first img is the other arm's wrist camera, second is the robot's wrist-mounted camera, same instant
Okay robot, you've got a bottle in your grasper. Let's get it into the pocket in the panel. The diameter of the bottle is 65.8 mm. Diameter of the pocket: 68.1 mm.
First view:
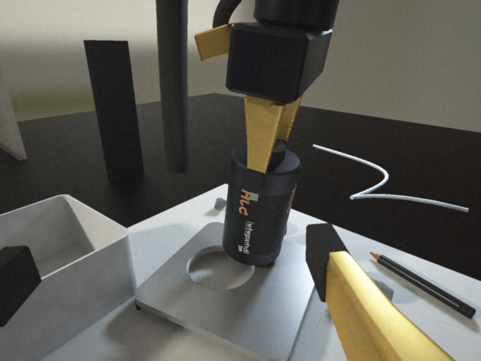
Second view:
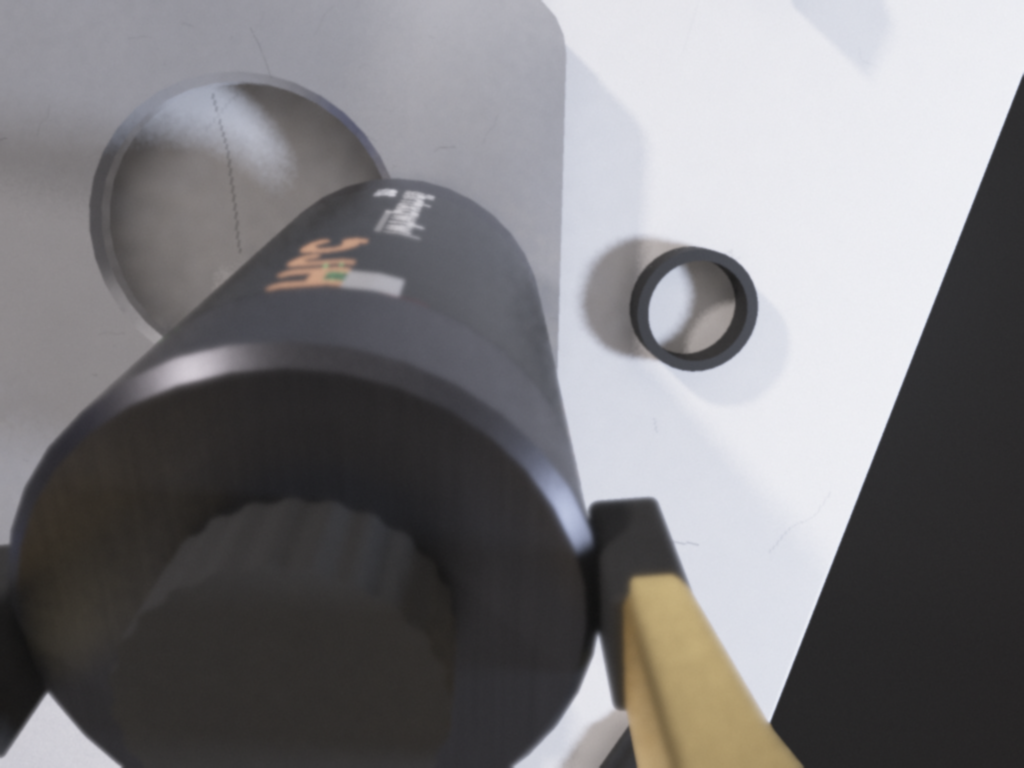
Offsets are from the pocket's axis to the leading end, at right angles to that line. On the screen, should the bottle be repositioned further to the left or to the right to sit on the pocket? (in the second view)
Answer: It should be repositioned further to the left.
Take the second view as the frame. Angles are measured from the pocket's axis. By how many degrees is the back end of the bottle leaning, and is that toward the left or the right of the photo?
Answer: 4°, toward the left.
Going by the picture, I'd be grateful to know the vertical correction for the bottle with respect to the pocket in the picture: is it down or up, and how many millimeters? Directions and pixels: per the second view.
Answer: Up, 19.8 mm
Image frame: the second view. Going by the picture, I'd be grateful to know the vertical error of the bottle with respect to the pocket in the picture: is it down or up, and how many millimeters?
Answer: Down, 19.8 mm
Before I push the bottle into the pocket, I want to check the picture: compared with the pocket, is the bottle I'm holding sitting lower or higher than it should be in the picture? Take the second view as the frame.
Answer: lower
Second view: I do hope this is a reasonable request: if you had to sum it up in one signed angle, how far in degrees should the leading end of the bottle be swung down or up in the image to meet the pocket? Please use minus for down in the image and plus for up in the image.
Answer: -8°
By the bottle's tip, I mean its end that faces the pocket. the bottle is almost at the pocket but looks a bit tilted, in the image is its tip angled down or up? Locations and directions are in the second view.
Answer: its tip is angled up.
